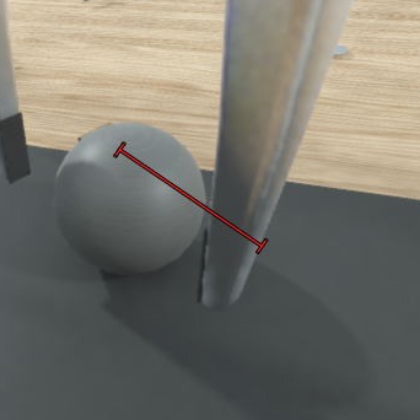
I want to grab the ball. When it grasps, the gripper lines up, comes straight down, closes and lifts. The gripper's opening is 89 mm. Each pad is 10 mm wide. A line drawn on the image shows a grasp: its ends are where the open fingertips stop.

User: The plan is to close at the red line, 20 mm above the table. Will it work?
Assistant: No.
